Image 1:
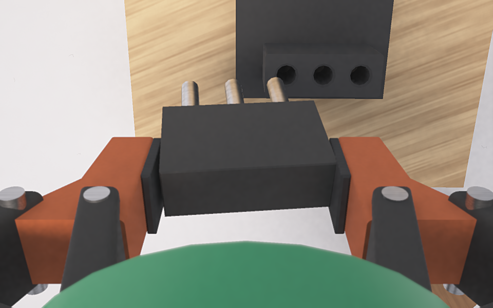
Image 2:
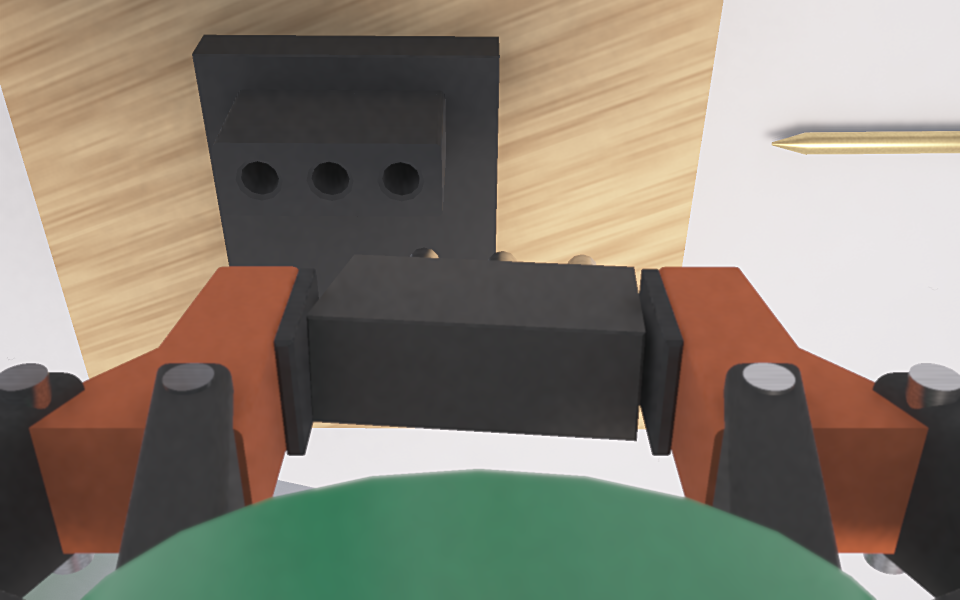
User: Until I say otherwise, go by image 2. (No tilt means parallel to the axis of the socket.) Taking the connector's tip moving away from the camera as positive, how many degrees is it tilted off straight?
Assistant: 16.2°
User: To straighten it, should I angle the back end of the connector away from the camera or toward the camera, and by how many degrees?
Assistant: Away from the camera, 16.2 degrees
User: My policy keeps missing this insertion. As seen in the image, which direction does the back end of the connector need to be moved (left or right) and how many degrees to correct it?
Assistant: Right, 7.9 degrees
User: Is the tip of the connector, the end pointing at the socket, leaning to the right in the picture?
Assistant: Yes
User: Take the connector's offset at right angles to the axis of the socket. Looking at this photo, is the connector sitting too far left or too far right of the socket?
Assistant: It's sitting too far right.
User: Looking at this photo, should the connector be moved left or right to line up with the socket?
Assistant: It should be moved left.
